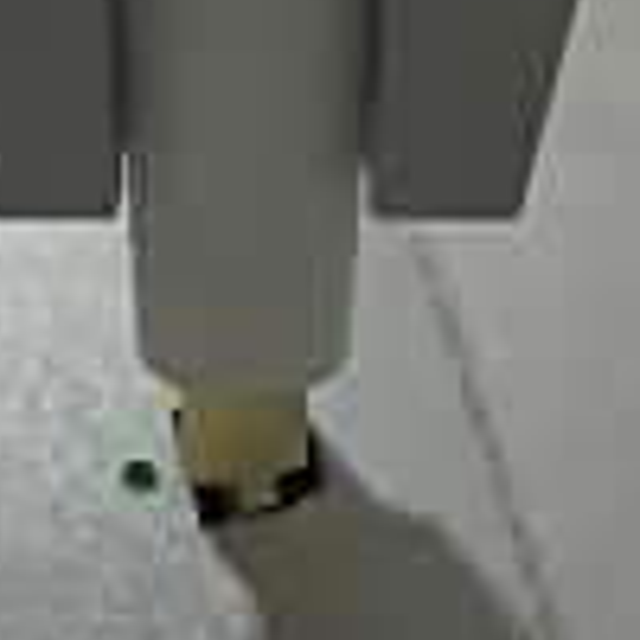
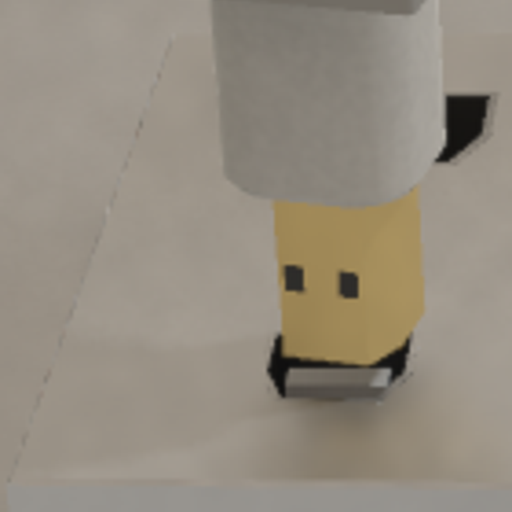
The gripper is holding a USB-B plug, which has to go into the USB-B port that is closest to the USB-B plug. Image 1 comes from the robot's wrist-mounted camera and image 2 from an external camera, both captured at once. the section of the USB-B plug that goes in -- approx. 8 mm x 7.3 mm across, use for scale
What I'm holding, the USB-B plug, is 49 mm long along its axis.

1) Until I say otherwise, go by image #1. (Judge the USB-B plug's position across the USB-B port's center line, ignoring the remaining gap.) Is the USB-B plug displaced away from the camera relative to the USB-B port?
Yes
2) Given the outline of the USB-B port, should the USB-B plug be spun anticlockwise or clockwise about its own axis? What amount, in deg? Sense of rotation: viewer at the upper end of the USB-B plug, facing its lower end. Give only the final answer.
anticlockwise, 12.6°
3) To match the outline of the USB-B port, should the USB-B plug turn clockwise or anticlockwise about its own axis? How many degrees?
anticlockwise, 12.6°
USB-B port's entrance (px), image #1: [250, 455]
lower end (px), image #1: [243, 428]
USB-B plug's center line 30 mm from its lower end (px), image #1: [243, 86]
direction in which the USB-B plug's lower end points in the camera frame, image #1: [0.00, 0.47, 0.88]
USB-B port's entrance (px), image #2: [337, 365]
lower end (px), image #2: [346, 335]
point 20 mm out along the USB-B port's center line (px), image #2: [317, 75]
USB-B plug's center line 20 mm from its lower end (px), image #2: [327, 43]
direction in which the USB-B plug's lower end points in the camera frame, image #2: [0.04, 0.91, 0.42]
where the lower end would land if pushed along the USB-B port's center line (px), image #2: [348, 363]
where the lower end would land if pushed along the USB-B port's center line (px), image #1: [243, 447]
